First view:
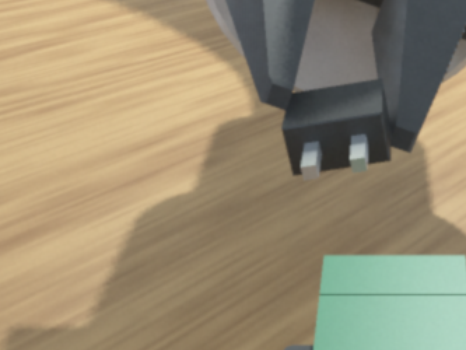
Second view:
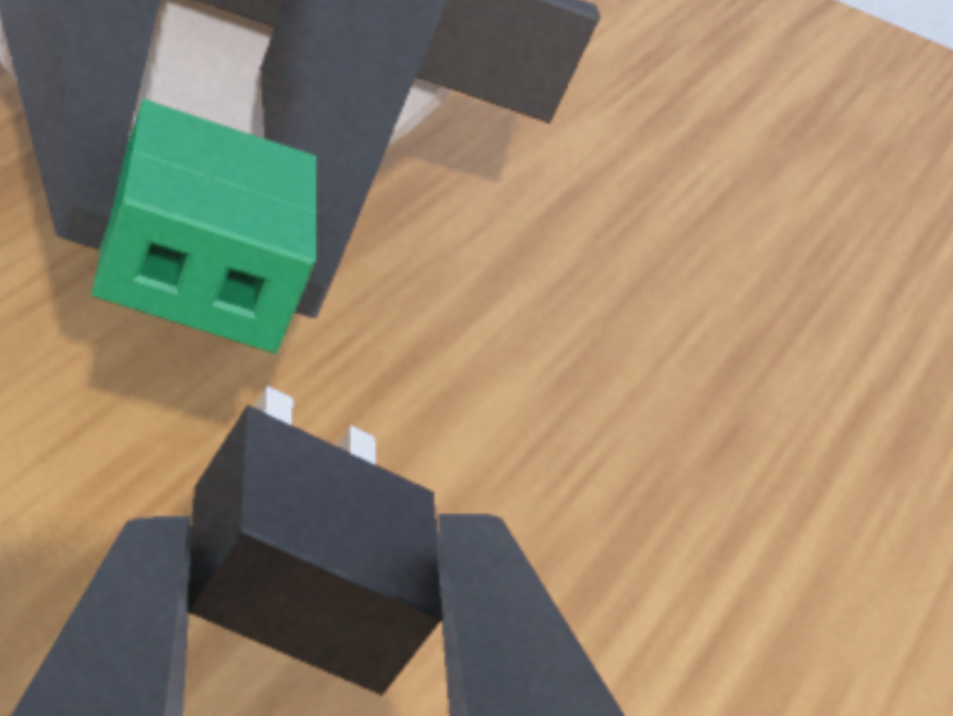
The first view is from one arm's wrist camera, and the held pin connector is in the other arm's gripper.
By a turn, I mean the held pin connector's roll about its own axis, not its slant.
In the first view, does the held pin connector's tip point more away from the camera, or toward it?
Toward
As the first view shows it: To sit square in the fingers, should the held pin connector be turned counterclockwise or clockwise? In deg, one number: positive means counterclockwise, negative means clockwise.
-30
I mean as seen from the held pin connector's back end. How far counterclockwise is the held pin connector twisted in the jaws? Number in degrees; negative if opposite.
-30
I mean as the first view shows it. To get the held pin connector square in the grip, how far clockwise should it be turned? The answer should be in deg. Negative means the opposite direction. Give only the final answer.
30
